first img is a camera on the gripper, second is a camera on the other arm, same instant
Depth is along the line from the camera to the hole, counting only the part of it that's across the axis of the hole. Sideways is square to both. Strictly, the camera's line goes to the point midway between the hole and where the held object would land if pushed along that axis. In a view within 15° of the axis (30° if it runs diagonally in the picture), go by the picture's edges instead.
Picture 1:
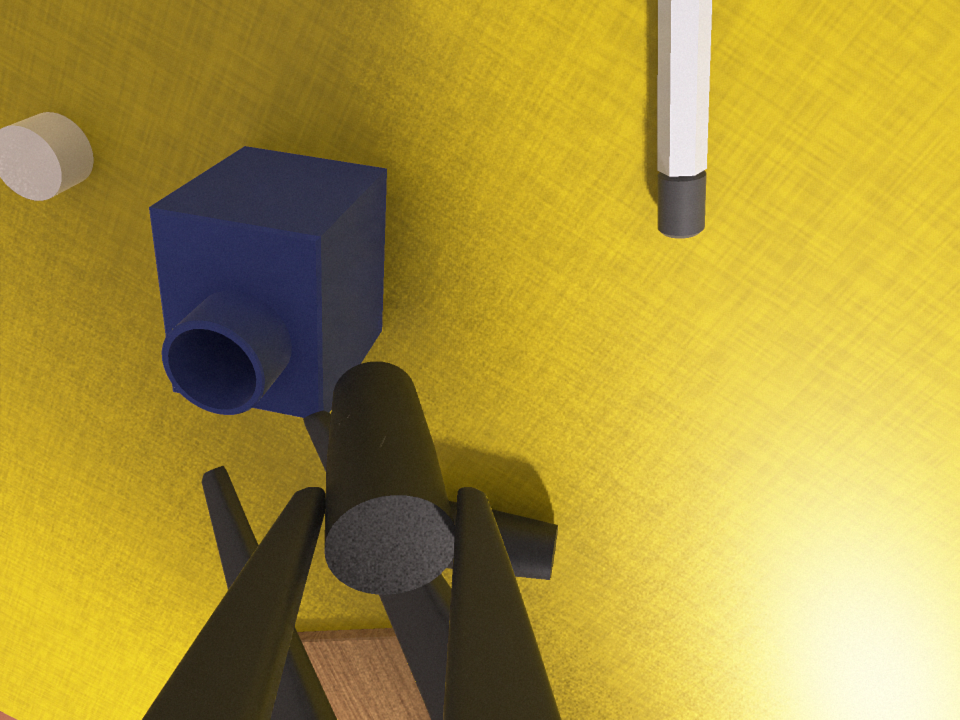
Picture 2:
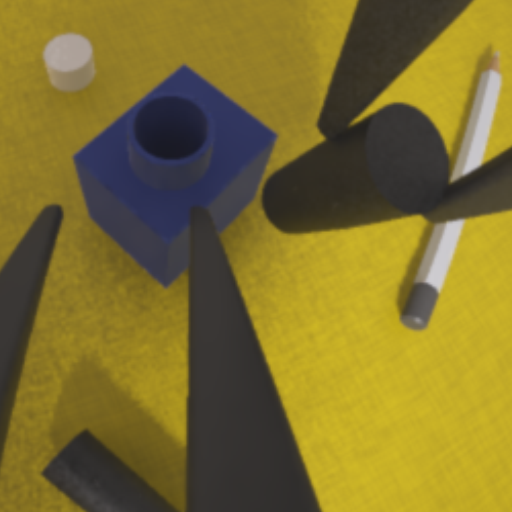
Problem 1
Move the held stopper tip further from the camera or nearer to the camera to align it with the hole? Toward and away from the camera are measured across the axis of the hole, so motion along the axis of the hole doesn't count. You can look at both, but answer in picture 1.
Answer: Further

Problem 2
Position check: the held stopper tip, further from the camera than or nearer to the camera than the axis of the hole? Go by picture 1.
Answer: Nearer

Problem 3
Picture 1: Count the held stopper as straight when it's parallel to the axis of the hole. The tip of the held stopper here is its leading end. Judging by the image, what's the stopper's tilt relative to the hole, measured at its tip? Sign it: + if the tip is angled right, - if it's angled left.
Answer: -17°

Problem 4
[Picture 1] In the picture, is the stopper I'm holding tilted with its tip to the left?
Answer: Yes
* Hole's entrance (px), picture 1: (212, 370)
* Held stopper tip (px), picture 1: (374, 396)
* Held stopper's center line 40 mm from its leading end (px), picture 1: (391, 544)
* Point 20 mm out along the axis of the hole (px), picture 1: (158, 427)
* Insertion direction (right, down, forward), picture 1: [0.20, -0.50, 0.84]
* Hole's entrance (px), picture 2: (170, 126)
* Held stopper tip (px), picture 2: (291, 200)
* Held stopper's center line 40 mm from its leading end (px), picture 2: (408, 158)
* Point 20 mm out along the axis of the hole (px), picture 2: (173, 78)
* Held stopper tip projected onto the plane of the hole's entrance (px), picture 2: (288, 206)
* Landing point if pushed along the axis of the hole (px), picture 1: (379, 388)

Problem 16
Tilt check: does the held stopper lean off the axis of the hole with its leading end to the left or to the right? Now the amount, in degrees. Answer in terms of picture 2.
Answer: Left, 20°

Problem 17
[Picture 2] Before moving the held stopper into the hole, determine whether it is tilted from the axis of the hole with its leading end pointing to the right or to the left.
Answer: Left

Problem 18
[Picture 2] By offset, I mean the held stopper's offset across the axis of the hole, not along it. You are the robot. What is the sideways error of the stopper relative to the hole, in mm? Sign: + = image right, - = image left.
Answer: +32.3 mm
